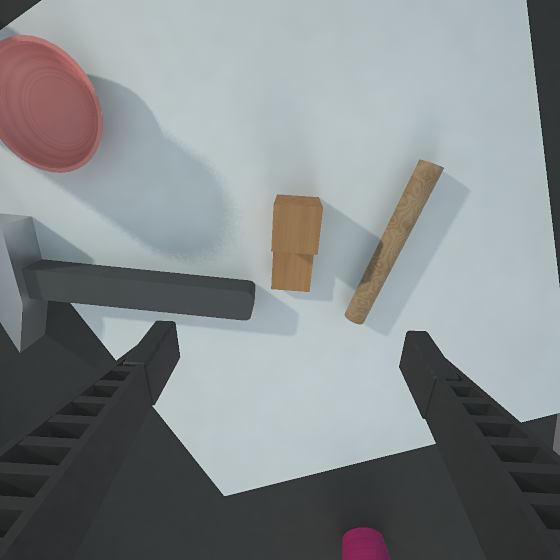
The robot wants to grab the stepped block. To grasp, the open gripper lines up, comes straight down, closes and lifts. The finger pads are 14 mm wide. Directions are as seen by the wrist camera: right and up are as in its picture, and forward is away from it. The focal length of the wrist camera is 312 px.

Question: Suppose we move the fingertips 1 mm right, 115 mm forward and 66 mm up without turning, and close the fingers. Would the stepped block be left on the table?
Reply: No.

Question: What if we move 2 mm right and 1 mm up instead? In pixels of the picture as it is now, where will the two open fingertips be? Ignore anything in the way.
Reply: (184, 338) and (408, 347)

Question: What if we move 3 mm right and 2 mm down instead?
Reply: (186, 345) and (409, 355)

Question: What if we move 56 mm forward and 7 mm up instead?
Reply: (210, 308) and (362, 314)

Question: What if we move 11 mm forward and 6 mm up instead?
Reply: (186, 321) and (391, 329)
